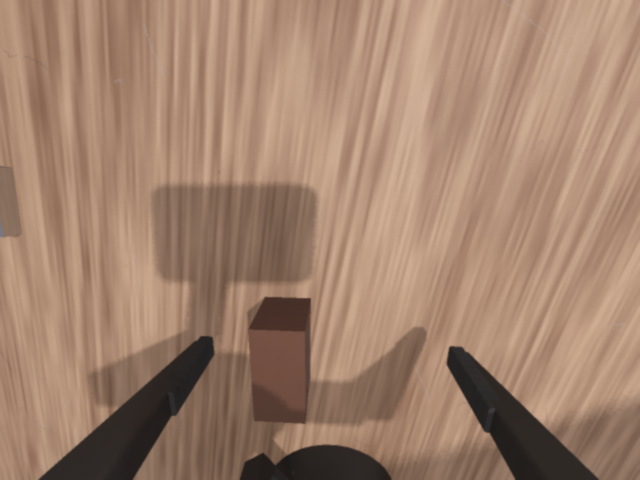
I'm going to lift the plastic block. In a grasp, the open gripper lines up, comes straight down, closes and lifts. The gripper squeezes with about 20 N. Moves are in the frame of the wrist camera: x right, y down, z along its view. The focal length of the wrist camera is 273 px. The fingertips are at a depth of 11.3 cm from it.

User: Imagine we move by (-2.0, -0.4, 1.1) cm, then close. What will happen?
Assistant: It's held firmly, and lifts cleanly.
